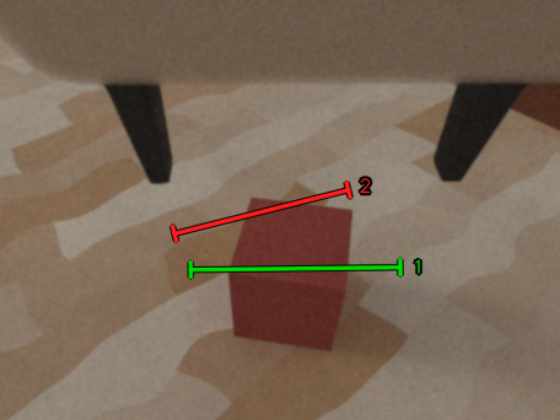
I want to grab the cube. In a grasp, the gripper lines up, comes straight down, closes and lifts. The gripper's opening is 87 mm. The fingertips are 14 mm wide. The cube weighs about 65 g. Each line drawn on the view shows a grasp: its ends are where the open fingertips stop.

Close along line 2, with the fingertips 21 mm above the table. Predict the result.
The fingers miss it, and close on air.
